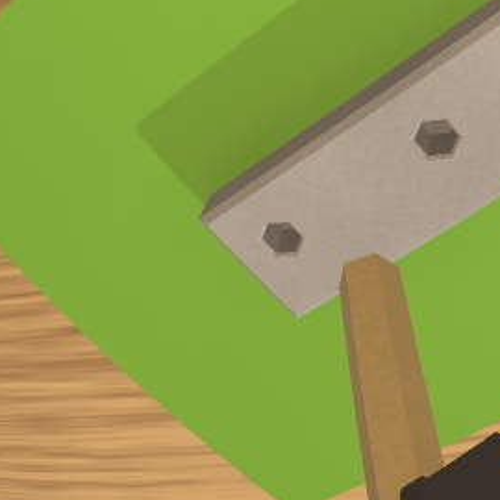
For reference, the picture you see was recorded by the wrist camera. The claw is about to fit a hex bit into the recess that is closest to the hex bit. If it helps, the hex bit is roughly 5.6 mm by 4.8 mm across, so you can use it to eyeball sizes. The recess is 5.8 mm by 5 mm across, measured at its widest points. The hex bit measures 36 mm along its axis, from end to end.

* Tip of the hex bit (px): [368, 275]
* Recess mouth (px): [435, 139]
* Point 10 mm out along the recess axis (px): [432, 177]
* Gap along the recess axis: 39 mm
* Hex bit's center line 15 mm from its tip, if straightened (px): [348, 393]
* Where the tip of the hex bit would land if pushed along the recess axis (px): [401, 94]
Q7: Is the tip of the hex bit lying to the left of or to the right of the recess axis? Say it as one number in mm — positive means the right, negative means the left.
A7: -5
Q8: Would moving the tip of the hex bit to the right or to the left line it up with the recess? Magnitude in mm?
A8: Right, 5 mm
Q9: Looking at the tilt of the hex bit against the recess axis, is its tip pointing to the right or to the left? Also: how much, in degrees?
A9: Left, 12 degrees
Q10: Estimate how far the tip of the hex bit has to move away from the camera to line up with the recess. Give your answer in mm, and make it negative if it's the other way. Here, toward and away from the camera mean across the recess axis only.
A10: 6
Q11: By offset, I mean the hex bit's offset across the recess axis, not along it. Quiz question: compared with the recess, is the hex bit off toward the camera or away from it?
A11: Toward it
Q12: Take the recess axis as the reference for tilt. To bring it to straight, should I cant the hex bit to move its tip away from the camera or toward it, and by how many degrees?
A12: Tip away from the camera, 3°
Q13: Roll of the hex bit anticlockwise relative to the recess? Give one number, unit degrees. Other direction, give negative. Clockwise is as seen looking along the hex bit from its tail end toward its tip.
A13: 10
